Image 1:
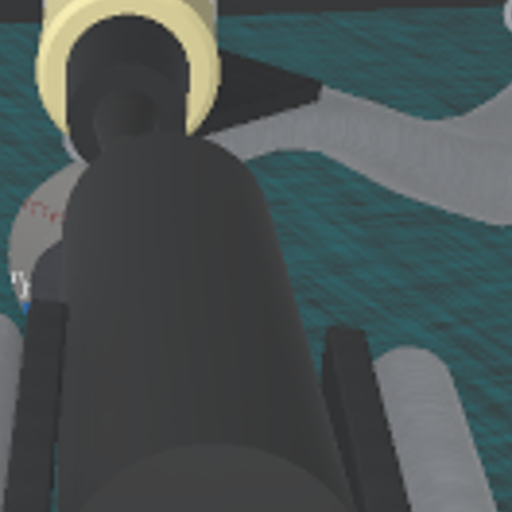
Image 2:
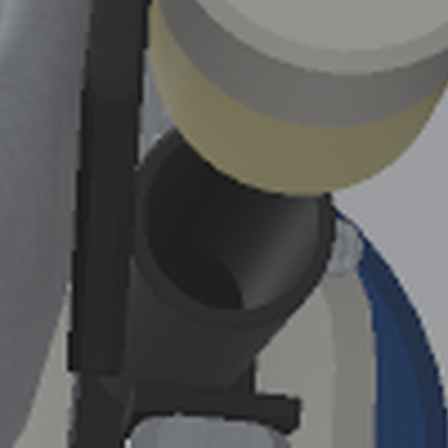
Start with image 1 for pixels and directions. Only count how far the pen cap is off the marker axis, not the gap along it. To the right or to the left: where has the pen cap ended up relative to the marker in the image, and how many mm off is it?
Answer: To the right, 2 mm
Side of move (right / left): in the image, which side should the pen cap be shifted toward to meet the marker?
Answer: Left
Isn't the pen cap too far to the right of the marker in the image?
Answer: Yes
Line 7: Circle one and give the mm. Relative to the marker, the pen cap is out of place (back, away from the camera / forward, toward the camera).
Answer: Forward, toward the camera, 1 mm
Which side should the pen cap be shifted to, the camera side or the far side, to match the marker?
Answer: The far side, 1 mm.
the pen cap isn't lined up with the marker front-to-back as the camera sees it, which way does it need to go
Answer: back, away from the camera
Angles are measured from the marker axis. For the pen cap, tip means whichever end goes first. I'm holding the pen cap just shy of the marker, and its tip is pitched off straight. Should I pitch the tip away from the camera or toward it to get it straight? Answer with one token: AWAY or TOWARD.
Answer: TOWARD
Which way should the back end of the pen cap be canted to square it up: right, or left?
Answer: It should be canted left.
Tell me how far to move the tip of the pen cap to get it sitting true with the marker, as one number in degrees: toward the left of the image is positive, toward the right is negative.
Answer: -2°
